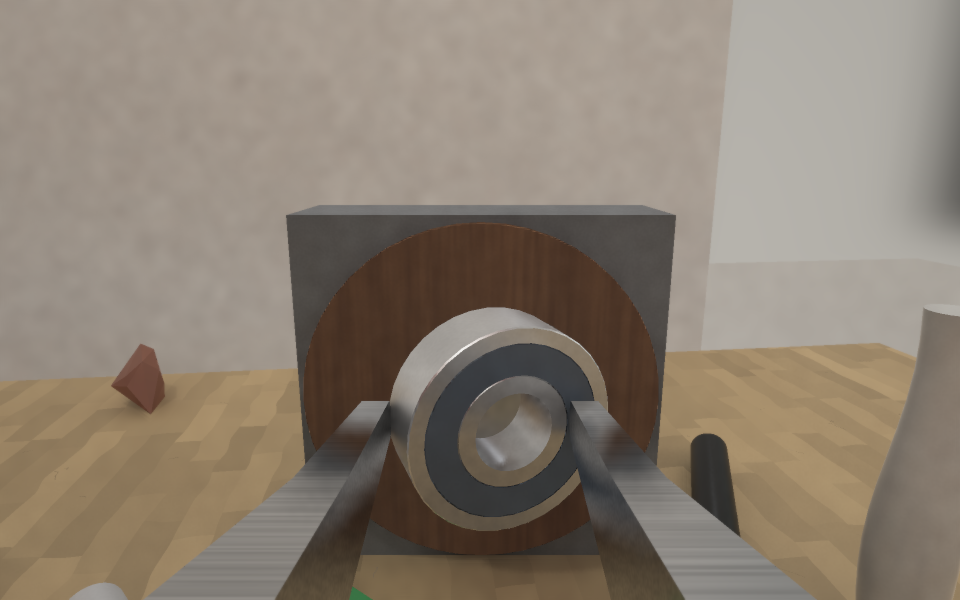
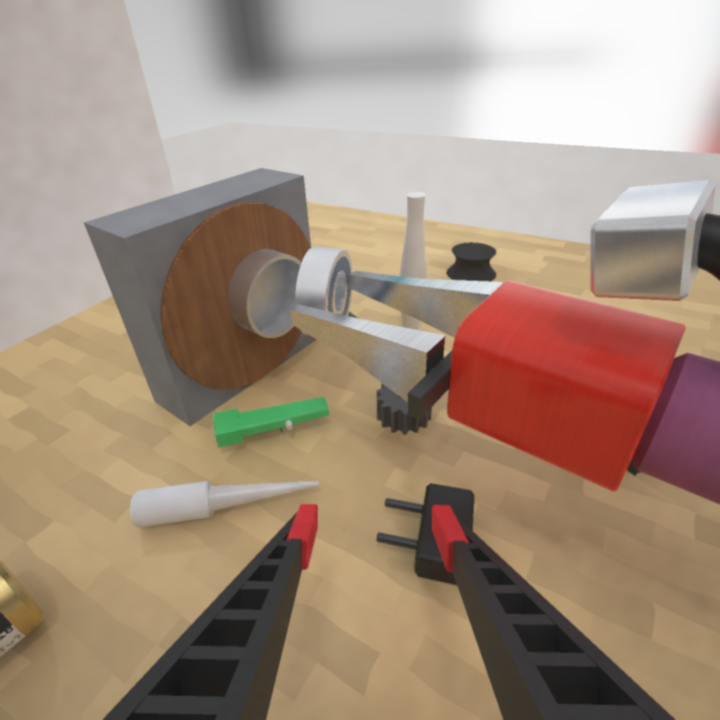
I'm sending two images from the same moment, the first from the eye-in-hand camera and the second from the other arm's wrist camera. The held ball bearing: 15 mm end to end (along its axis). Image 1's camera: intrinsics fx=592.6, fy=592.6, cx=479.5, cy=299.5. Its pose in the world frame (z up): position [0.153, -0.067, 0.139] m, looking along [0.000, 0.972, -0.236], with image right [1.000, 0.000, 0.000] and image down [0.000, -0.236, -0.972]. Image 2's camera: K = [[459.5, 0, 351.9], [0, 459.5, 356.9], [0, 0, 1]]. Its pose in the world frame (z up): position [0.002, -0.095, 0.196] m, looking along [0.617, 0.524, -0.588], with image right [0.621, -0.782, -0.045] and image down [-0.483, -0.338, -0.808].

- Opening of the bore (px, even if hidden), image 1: (513, 412)
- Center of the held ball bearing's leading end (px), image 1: (486, 403)
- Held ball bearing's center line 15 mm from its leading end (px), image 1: (513, 431)
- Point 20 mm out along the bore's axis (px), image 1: (517, 444)
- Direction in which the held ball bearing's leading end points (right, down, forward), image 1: [-0.37, -0.24, 0.90]
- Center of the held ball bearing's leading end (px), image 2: (312, 291)
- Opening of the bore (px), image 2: (280, 297)
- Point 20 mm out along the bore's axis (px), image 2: (304, 306)
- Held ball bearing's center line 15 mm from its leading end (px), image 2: (339, 294)
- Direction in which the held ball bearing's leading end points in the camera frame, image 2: [-0.96, -0.15, 0.24]
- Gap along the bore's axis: 37 mm
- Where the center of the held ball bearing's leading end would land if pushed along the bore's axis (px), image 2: (264, 274)
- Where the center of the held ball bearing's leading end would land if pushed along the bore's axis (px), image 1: (485, 352)
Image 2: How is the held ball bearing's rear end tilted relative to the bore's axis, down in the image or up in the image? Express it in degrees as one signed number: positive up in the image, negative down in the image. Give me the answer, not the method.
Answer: +12
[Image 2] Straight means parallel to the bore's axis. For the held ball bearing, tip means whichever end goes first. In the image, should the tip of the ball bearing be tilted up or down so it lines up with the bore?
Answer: up
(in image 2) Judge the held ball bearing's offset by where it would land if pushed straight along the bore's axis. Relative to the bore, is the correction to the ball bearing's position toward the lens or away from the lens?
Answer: Away from the lens
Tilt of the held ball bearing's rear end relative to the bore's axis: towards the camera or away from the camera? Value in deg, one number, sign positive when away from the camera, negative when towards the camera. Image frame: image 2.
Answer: +18
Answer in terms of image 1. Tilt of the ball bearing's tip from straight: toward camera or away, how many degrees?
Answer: Toward, 3°
